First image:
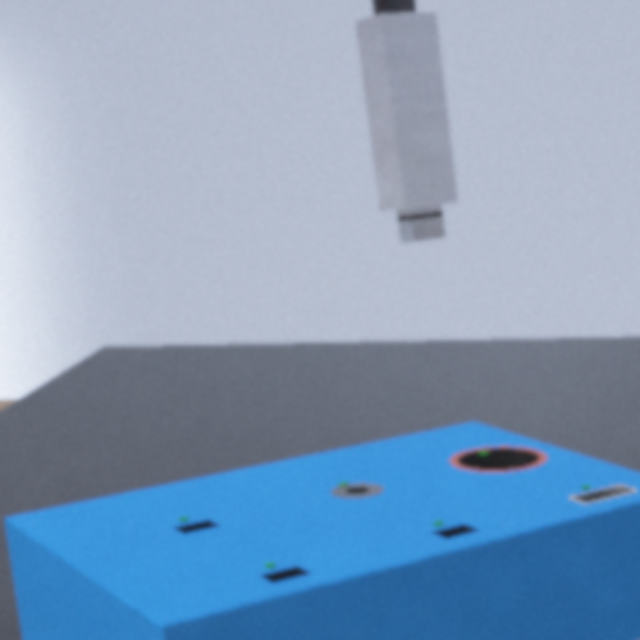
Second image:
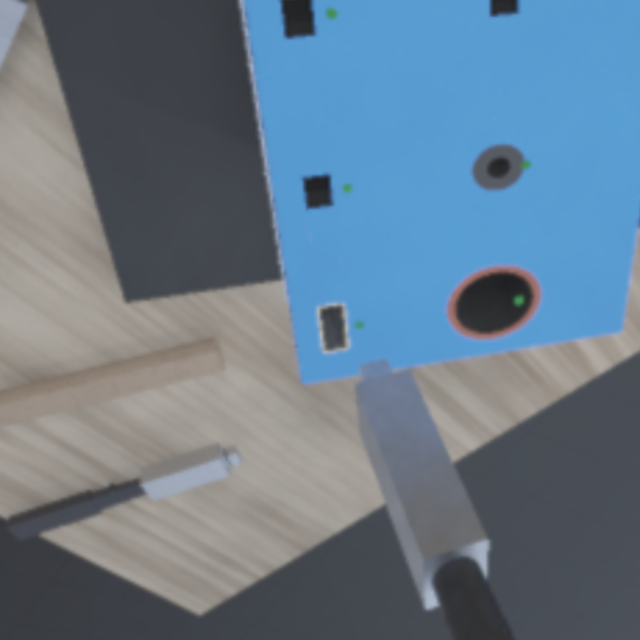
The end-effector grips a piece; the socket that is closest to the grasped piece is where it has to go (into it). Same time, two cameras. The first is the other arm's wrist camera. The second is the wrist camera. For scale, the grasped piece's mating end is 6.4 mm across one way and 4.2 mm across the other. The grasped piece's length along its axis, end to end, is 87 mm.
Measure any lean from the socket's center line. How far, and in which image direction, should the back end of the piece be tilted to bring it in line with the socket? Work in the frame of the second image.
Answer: 7° to the left

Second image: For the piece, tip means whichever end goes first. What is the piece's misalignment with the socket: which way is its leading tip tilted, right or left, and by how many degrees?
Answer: Left, 7 degrees

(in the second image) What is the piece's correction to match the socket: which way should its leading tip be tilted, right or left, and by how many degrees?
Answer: Right, 7 degrees

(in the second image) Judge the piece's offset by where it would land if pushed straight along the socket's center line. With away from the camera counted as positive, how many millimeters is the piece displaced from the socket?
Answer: -2 mm

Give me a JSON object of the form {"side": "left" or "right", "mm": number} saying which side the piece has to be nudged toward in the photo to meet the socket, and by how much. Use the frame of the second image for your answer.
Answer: {"side": "left", "mm": 2}

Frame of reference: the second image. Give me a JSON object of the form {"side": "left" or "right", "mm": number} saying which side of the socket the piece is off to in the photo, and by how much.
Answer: {"side": "right", "mm": 2}
